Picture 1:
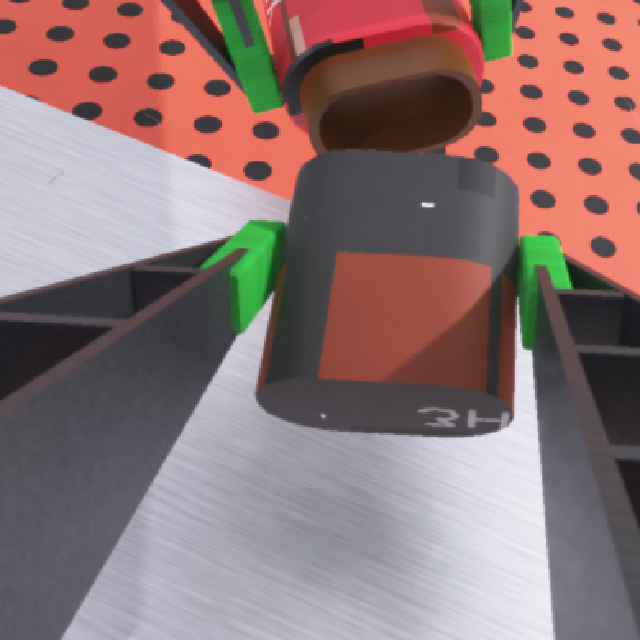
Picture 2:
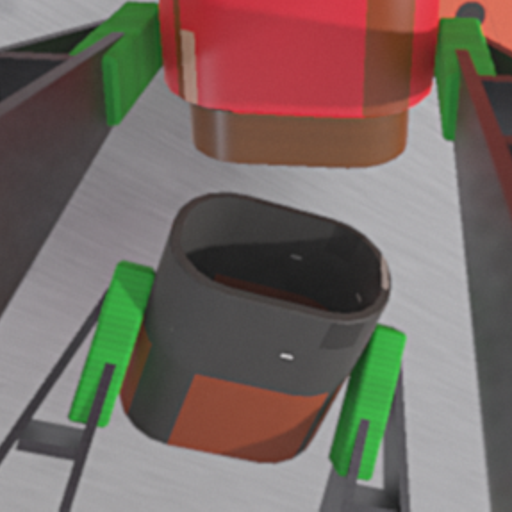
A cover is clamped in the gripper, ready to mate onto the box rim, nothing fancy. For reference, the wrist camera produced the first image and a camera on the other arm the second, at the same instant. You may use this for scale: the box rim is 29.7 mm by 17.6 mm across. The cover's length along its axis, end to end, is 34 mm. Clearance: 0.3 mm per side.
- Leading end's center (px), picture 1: [409, 194]
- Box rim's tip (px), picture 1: [397, 120]
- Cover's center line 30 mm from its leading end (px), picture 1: [388, 381]
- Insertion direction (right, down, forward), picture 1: [-0.27, -0.79, 0.55]
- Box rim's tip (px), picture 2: [301, 134]
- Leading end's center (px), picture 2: [285, 253]
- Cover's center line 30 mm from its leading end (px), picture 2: [229, 381]
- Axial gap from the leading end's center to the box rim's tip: 1.85 cm
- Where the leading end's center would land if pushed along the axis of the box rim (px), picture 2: [285, 142]
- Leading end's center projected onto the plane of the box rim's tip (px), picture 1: [384, 112]

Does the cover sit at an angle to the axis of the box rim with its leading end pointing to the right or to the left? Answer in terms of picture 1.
Right

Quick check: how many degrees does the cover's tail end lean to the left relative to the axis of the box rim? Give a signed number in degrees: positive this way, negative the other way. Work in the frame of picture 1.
19

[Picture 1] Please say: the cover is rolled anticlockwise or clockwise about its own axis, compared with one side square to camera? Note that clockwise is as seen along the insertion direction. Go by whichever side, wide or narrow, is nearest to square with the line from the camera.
Anticlockwise

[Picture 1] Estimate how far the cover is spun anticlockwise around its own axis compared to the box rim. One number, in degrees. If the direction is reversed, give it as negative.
-4

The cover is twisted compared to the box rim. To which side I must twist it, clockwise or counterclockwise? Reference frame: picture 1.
Counterclockwise

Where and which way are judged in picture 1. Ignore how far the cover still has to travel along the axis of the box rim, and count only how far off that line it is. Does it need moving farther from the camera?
Yes.

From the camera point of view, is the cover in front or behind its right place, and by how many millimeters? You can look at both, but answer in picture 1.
In front, 2.6 mm

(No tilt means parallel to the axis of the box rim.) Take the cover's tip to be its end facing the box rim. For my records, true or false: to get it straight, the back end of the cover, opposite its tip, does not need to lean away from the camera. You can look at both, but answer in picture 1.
True

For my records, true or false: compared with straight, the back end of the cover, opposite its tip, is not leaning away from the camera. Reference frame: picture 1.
False
